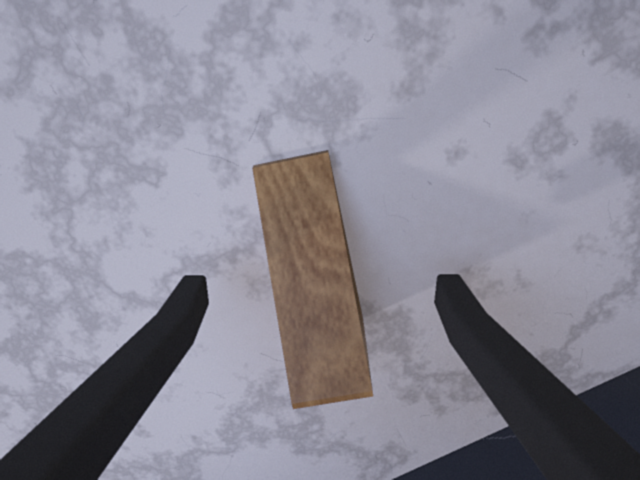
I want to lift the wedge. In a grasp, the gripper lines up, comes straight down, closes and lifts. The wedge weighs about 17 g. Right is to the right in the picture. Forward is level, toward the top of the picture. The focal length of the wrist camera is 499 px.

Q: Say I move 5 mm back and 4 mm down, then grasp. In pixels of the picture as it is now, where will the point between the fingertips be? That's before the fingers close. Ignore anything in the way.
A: [321, 299]

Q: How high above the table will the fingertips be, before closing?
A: 19 mm

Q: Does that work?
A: Yes
